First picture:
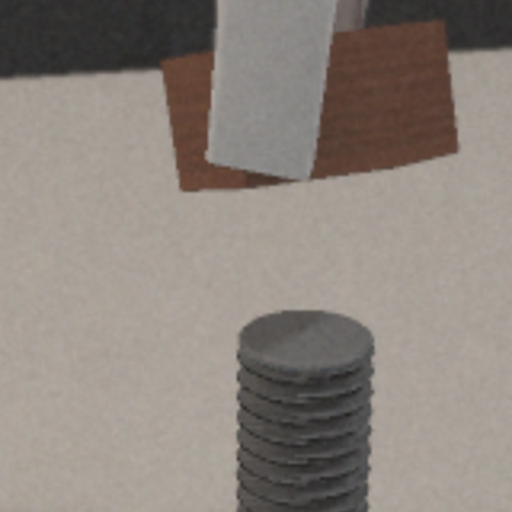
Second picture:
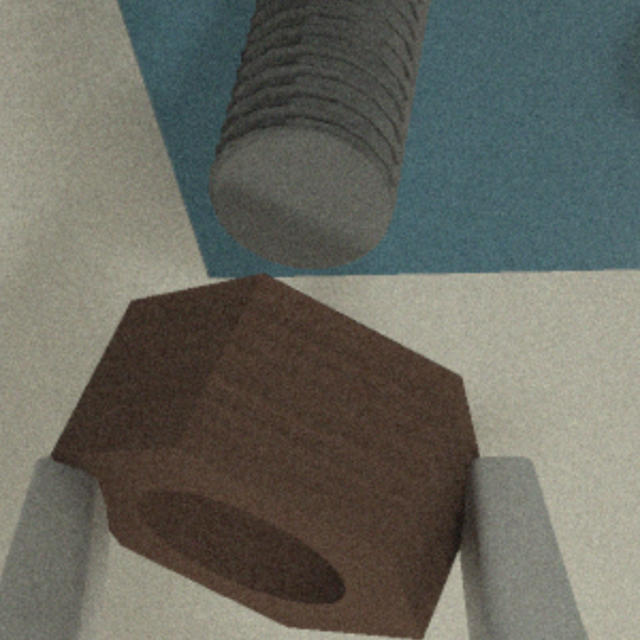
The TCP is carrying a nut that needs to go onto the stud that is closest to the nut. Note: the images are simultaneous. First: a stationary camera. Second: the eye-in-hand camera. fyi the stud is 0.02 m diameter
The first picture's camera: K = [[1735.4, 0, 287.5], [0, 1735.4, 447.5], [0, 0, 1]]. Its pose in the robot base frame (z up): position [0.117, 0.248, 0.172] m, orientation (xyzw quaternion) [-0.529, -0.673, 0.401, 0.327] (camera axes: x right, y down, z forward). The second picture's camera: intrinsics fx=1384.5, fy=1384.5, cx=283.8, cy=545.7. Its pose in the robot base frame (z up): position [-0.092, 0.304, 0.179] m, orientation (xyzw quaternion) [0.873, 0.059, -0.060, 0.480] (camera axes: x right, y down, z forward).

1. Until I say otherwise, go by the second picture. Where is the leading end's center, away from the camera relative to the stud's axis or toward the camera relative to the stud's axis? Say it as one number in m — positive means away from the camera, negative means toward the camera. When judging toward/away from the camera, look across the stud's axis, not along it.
-0.003
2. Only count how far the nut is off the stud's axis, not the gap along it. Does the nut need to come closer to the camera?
No.
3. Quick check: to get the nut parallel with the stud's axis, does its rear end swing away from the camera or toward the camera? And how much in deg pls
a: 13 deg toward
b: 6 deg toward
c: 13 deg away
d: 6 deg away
a
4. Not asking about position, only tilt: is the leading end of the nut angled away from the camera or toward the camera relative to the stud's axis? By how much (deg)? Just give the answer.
13 deg toward
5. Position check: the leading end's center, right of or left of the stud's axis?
Right
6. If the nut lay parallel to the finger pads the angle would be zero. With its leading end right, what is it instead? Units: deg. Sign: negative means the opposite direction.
23
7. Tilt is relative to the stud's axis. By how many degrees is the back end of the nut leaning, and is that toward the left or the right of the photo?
12°, toward the left.
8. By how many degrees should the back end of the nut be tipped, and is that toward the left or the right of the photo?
12°, toward the right.
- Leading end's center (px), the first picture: [319, 172]
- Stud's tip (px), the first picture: [306, 335]
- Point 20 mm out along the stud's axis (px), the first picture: [308, 200]
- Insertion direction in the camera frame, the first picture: [-0.01, 0.89, 0.46]
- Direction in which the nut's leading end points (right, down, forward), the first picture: [0.14, 0.97, 0.20]
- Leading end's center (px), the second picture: [312, 390]
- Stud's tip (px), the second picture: [299, 206]
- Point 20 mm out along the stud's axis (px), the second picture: [267, 351]
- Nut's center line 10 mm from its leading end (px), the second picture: [270, 482]
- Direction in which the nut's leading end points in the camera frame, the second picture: [0.39, -0.86, 0.32]
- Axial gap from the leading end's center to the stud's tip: 0.026 m
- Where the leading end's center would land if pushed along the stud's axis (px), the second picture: [350, 196]
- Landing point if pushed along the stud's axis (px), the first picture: [315, 351]
